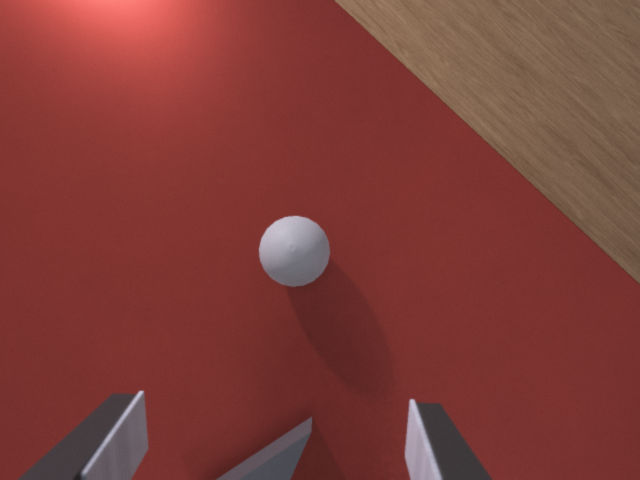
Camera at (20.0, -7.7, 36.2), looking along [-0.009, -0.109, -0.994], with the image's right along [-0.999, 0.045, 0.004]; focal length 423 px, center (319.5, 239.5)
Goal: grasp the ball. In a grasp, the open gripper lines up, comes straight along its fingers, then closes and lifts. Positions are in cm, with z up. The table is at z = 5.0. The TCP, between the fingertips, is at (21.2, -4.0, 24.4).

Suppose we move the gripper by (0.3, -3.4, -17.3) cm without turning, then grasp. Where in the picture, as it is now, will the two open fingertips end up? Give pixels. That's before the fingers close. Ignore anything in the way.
(243, 289) and (346, 292)

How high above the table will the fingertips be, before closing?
2.1 cm

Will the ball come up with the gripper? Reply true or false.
false

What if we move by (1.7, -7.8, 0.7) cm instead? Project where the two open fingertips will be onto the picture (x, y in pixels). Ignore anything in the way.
(71, 133) and (330, 141)

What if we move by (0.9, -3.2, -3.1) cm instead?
(157, 297) and (357, 304)
